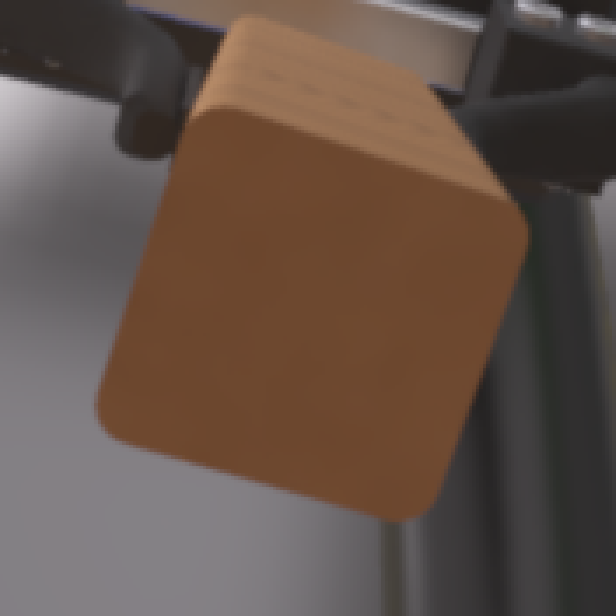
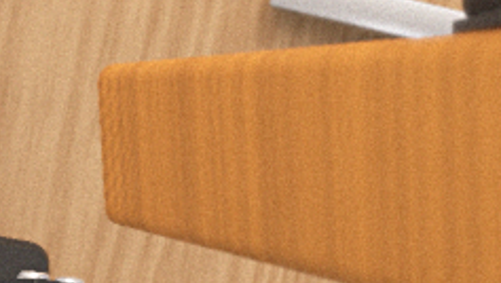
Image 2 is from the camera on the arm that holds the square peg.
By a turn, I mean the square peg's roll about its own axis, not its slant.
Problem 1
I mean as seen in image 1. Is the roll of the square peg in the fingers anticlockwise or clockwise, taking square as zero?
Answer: clockwise
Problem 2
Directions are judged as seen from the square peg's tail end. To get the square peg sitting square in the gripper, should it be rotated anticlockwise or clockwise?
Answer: clockwise
